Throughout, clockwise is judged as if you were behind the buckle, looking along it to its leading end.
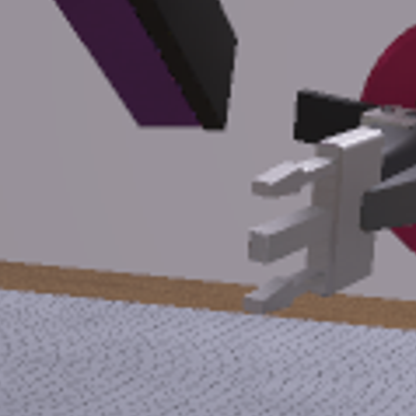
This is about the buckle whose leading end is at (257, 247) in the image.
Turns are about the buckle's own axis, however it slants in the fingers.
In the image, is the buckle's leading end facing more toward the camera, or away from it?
Toward

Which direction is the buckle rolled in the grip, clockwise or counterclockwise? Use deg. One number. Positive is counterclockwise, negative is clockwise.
0
